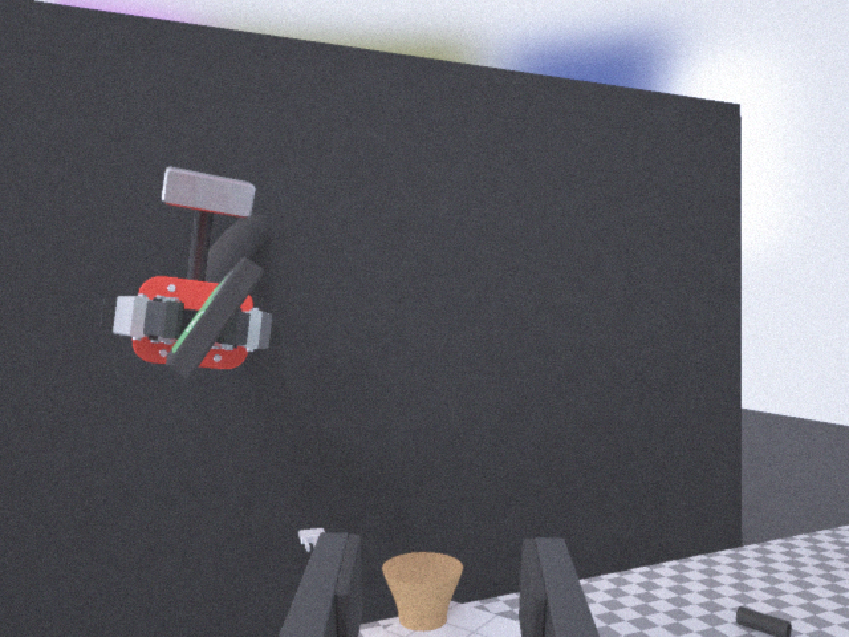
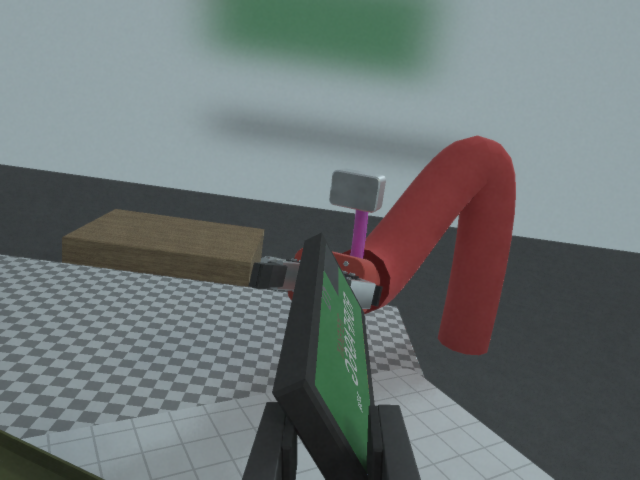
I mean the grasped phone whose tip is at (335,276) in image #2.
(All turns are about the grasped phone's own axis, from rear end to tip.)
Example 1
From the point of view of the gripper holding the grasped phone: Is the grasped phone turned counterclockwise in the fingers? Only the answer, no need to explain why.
Yes
